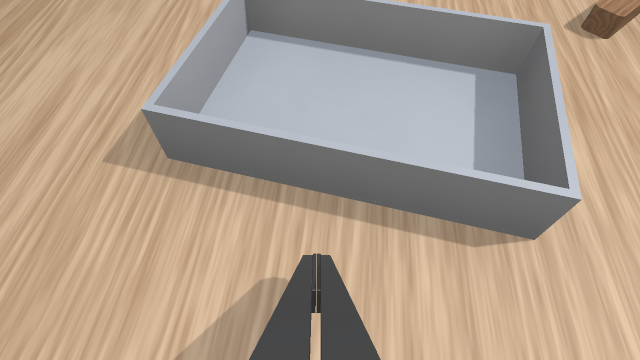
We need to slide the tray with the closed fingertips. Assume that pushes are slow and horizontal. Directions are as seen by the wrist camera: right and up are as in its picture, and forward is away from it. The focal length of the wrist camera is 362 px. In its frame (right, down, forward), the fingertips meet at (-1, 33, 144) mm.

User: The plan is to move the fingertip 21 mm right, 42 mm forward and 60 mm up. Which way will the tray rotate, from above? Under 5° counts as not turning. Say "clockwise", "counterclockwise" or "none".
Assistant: none
